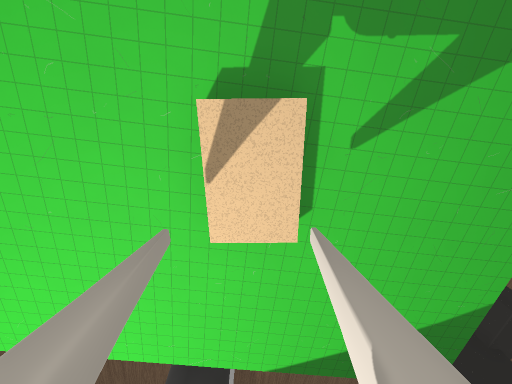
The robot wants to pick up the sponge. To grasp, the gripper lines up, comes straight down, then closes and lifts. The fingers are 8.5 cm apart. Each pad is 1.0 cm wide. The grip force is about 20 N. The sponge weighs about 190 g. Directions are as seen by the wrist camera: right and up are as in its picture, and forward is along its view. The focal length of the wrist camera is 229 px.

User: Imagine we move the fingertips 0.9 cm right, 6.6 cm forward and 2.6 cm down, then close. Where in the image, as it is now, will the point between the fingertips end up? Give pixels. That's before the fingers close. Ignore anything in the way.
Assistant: [255, 249]

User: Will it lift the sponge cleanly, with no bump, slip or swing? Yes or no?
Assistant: No
